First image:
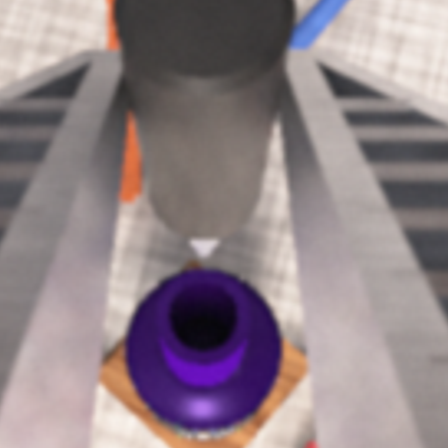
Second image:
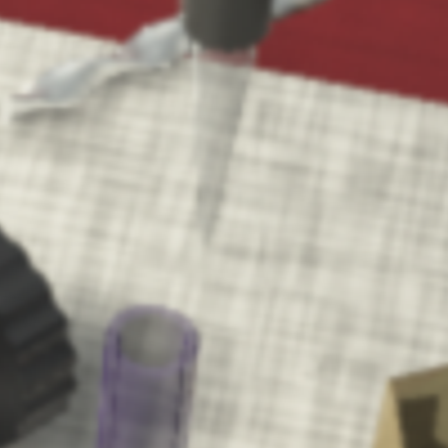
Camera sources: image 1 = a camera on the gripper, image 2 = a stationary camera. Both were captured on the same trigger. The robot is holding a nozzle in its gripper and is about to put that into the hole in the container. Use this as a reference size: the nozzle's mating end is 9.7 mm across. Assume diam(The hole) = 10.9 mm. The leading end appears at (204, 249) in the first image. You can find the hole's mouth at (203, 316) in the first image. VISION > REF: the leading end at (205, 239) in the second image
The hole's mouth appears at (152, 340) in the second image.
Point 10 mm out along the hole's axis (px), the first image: (203, 309)
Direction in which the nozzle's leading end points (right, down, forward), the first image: [0.00, 0.32, 0.95]
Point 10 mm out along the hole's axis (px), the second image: (155, 301)
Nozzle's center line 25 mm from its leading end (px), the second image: (215, 133)
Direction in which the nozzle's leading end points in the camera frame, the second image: [0.11, 0.64, 0.76]
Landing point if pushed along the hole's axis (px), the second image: (194, 339)
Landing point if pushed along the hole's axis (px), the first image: (204, 273)
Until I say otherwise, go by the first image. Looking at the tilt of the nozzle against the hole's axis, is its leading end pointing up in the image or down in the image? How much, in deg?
0°
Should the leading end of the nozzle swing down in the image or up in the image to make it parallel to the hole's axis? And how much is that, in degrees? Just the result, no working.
0°
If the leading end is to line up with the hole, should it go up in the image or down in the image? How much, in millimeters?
7 mm down
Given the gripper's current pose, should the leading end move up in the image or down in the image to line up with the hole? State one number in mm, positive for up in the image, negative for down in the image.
-7
